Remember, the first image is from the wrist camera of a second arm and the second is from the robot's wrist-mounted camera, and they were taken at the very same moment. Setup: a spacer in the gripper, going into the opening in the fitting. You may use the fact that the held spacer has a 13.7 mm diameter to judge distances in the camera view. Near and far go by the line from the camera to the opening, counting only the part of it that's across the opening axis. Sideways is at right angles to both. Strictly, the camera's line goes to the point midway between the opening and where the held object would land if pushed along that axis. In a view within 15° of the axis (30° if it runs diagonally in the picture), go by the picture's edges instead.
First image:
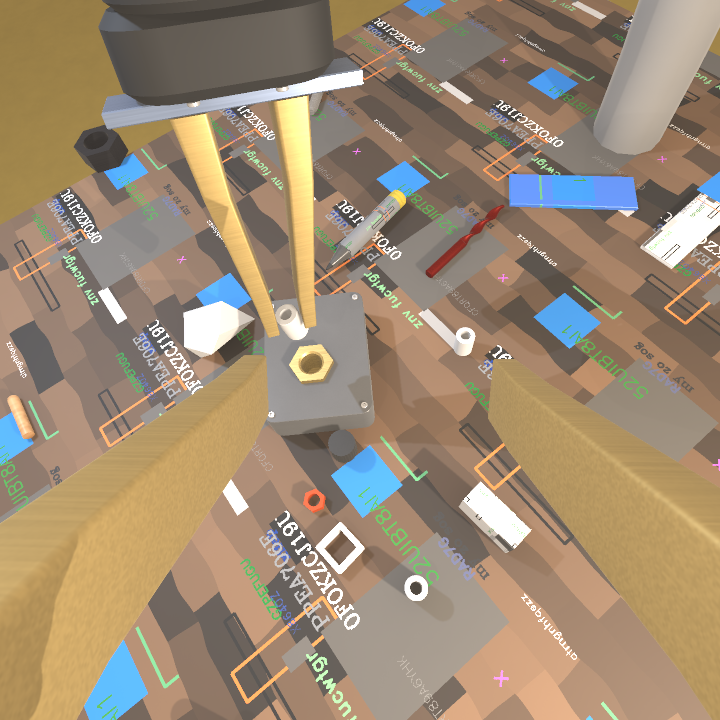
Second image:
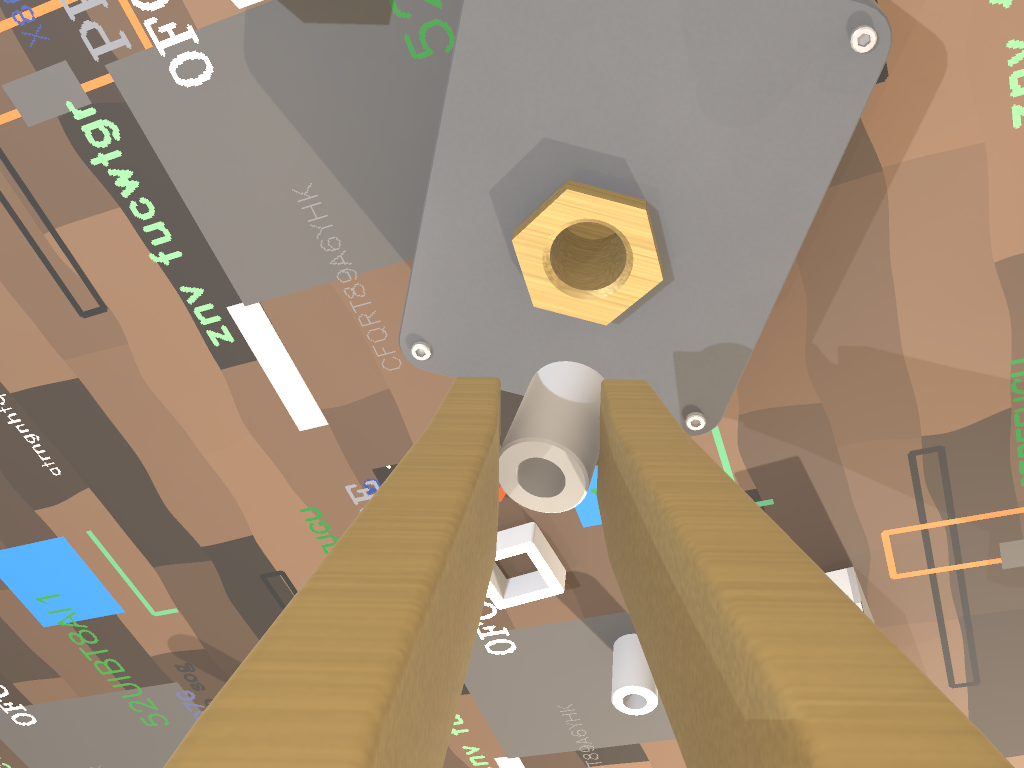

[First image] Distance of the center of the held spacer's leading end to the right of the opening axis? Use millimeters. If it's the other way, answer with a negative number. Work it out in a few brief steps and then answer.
Leading end at [297, 329], opening at [311, 362]
Gap along the axis ≈ 45.9 mm
Pushed straight in, it lands at [310, 362]
Its miss has a component of 0.3 px to the left
Scale that way ≈ 1.47 px/mm
Offset = 0.3 / 1.47 = 0.2 mm
Answer: -0.2

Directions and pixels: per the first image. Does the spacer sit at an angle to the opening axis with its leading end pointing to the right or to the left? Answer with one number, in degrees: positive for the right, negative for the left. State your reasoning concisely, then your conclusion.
Leading end at [297, 329]
10 mm back along its center line: [291, 322]
If it were straight, that would be at [294, 321]
The difference has a component of 2.6 px to the left
At about 1.72 px/mm, that's 2.6 / 1.72 = 1.5 mm
Its rear end leans asin(1.5 / 10) = 9° that way, so its leading end points to the right
Answer: 9
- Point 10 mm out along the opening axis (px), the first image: [308, 356]
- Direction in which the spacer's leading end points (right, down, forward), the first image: [0.23, 0.39, 0.89]
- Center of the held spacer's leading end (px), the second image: [571, 397]
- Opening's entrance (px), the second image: [587, 260]
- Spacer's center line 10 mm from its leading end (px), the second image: [556, 436]
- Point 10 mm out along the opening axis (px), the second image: [584, 285]
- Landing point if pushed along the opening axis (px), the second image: [586, 260]
